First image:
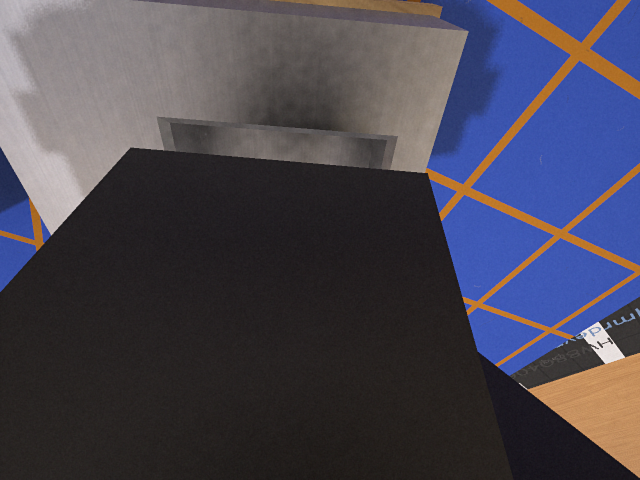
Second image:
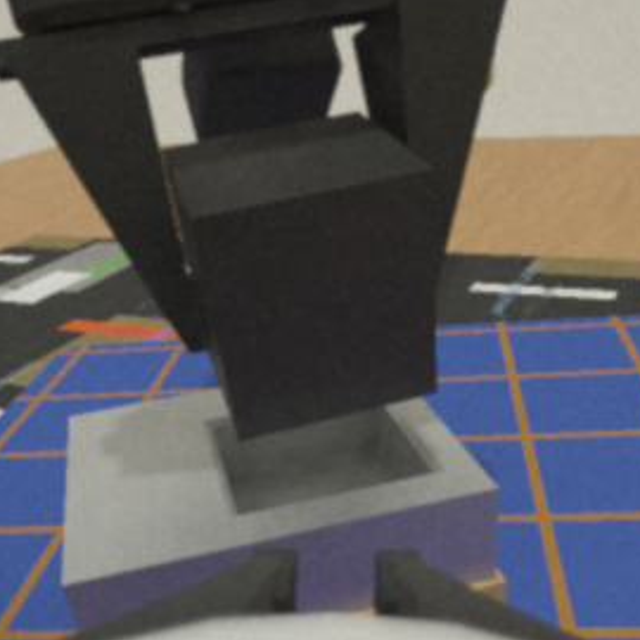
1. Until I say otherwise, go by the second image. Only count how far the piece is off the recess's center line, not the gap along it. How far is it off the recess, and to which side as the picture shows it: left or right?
2.2 mm to the right
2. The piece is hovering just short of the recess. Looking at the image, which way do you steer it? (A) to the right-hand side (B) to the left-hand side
B
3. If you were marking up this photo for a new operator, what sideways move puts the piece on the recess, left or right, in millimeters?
Left, 2.2 mm
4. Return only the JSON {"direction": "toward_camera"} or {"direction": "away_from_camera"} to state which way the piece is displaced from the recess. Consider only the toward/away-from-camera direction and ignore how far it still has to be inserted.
{"direction": "away_from_camera"}
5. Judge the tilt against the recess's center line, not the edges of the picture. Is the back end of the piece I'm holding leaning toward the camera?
Yes.
